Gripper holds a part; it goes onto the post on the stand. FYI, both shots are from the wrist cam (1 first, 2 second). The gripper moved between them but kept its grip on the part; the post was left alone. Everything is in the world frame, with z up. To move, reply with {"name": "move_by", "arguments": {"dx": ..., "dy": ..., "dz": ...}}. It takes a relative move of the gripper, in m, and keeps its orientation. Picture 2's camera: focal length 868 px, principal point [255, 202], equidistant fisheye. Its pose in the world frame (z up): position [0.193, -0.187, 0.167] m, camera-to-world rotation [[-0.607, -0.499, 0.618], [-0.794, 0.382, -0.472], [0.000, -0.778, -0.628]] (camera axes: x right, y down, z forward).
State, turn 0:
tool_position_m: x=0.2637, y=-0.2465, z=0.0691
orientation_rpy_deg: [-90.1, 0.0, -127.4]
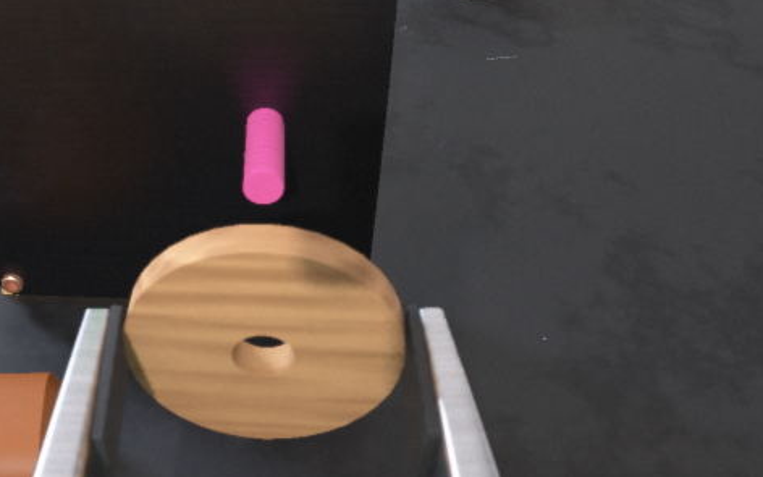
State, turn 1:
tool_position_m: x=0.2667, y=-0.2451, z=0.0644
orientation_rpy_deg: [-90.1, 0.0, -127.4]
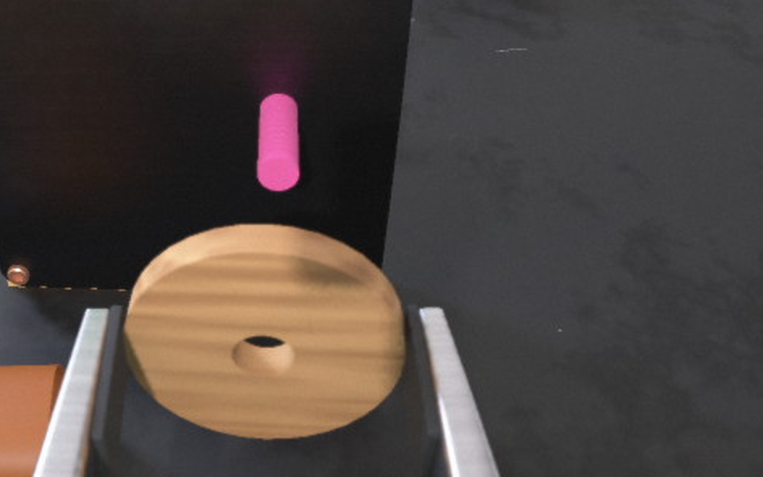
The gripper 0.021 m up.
{"name": "move_by", "arguments": {"dx": 0.0000, "dy": 0.0000, "dz": 0.0210}}
